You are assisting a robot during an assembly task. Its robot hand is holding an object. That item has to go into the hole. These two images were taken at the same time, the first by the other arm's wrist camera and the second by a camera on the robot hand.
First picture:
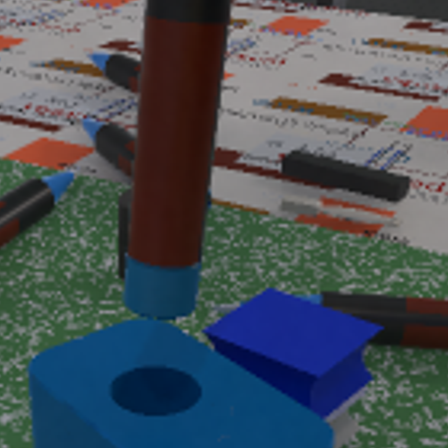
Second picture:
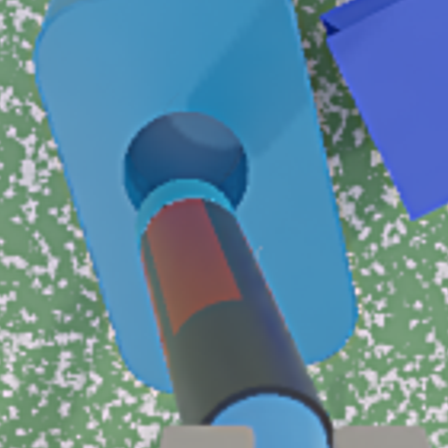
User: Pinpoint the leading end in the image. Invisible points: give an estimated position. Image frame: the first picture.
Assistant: [159, 306]
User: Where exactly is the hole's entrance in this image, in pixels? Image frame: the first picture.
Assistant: [155, 390]
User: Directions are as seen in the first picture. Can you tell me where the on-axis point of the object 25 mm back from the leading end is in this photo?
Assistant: [169, 204]
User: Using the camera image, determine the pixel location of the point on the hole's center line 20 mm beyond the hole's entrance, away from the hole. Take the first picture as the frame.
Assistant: [156, 322]
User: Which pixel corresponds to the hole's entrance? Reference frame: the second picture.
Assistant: [185, 173]
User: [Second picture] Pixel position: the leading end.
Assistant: [184, 227]
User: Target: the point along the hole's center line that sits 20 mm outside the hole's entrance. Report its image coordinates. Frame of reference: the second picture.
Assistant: [185, 210]
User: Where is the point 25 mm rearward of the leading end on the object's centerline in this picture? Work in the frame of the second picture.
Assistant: [200, 272]
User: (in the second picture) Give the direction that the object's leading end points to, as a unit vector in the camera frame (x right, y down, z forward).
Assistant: [-0.11, -0.44, 0.89]
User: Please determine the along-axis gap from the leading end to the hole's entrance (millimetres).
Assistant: 24.9
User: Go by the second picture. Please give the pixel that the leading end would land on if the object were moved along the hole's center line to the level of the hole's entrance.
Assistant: [185, 180]
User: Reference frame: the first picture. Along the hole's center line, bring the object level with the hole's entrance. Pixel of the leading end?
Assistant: [157, 392]
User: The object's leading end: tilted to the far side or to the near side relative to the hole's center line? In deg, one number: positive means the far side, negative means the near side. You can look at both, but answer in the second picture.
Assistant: 4
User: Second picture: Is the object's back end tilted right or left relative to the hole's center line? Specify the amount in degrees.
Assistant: 6 degrees right
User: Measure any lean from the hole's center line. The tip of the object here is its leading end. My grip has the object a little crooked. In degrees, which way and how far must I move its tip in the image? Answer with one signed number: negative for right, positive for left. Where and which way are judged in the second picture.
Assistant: -6°
